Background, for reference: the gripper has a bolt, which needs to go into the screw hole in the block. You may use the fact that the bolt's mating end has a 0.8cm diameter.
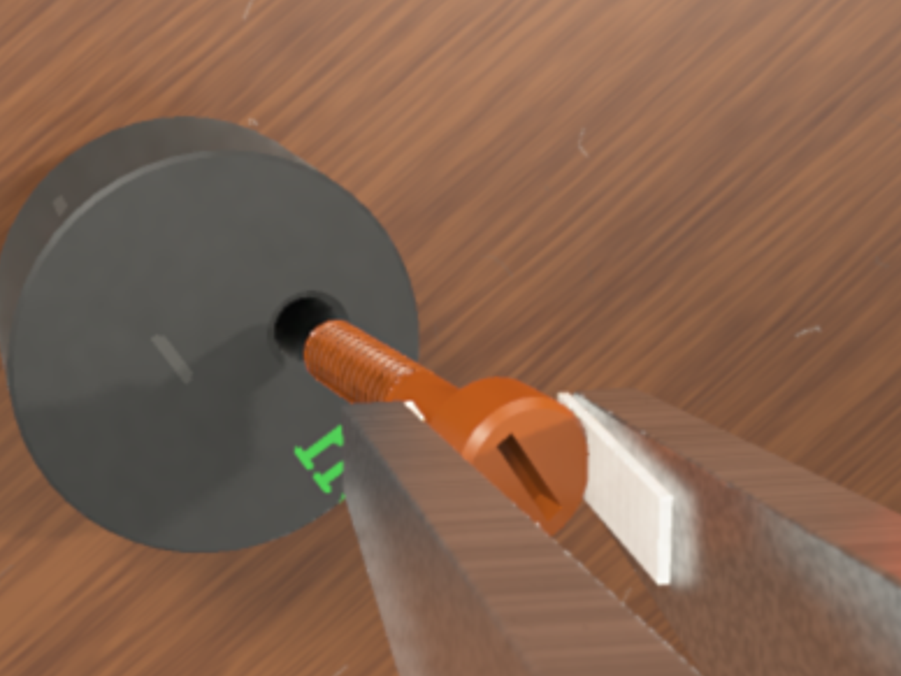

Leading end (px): (331, 350)
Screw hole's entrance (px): (308, 331)
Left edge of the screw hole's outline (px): (276, 333)
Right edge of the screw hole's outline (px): (341, 330)
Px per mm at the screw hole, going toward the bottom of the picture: 7.5
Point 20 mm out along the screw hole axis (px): (361, 388)
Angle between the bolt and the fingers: 16°
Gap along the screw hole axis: 9.2 mm
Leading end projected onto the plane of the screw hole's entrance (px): (309, 326)
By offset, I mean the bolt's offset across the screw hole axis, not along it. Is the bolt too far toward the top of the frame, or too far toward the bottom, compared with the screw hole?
Too far toward the top
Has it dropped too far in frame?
No
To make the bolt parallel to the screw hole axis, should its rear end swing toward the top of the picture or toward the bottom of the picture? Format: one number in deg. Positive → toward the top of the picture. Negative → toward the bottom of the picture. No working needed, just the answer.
-1
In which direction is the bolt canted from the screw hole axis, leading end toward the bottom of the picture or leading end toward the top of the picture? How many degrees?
Down, 1°
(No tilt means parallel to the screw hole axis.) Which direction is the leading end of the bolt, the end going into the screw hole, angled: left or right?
left
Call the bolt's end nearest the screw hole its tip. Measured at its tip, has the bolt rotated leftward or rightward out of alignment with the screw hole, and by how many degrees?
Leftward, 10°
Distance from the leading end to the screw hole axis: 0.7 mm
